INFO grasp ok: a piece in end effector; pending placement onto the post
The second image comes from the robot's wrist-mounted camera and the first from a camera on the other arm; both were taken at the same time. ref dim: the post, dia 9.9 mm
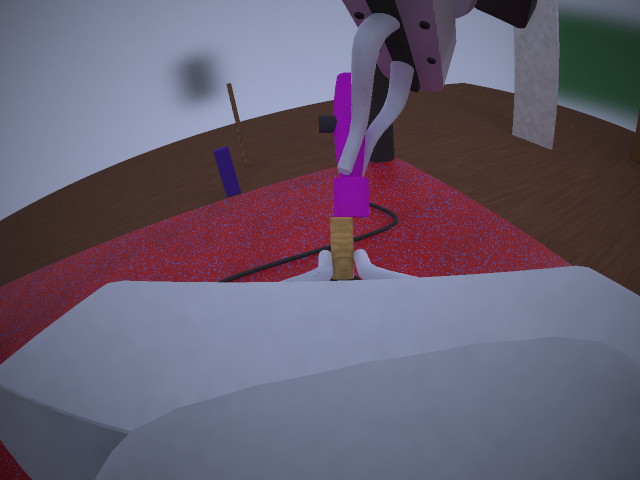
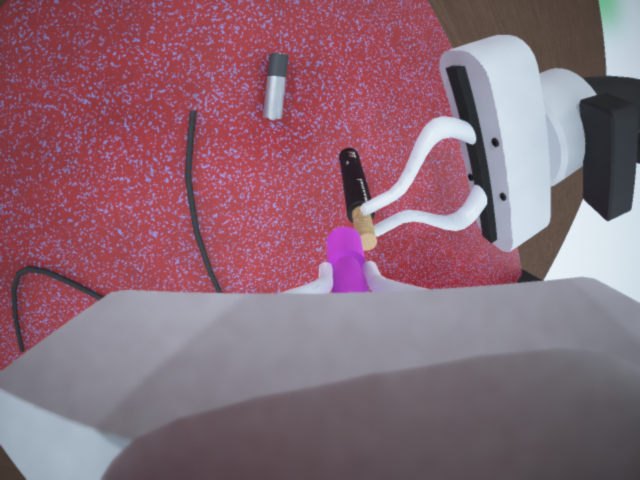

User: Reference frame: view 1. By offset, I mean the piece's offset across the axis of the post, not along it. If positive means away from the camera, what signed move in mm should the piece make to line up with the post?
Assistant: -10 mm

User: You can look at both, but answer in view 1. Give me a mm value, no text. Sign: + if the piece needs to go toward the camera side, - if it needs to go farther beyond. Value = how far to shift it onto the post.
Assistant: 10

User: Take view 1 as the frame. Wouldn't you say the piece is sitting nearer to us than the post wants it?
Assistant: No

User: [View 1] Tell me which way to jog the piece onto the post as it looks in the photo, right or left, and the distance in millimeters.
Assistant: Left, 5 millimeters

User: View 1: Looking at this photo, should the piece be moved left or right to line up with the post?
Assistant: It should be moved left.

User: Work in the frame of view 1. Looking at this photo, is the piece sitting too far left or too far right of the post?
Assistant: It's sitting too far right.
